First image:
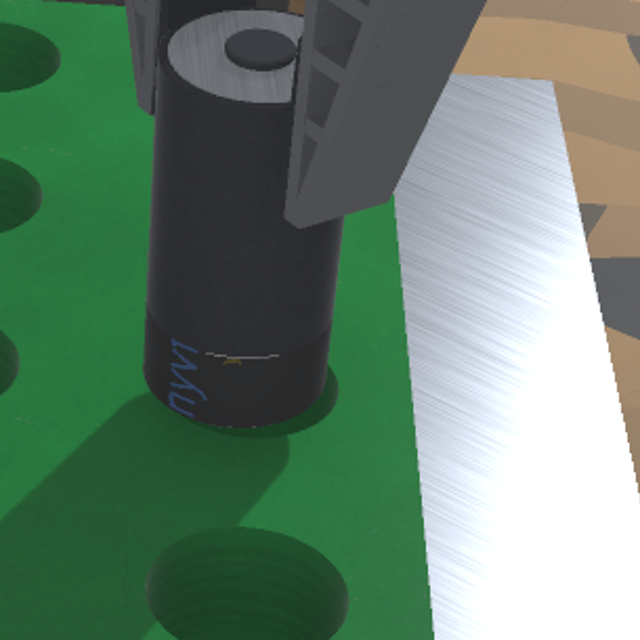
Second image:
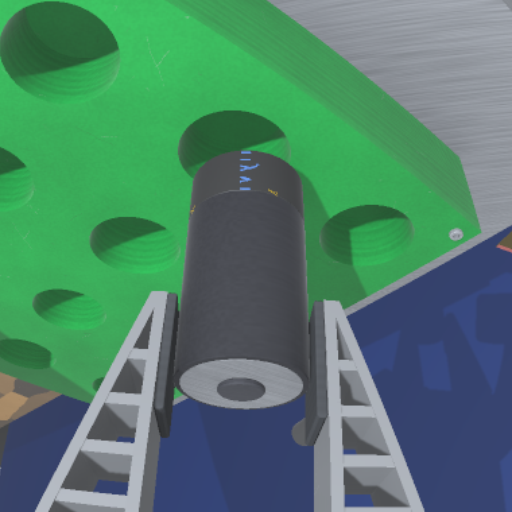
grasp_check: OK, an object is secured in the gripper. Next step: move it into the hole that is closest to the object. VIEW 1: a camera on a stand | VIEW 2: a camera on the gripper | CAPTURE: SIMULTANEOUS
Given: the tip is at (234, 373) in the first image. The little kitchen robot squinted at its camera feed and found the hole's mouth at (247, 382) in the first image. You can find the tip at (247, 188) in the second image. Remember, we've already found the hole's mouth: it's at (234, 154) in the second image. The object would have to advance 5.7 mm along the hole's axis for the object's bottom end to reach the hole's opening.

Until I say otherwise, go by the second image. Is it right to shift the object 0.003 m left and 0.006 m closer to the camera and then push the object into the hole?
Yes. It's already straight, so go ahead.
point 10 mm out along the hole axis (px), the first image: (253, 325)
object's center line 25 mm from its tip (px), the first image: (246, 223)
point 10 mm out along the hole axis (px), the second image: (232, 184)
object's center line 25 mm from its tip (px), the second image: (244, 276)
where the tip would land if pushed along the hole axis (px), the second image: (247, 171)
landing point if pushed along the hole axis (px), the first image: (230, 406)
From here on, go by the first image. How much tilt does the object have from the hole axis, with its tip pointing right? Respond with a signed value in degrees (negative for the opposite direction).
1
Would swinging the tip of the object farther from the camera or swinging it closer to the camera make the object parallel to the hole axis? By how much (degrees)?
1° closer
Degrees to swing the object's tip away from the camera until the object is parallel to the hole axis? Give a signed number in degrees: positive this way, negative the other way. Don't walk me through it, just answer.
-1
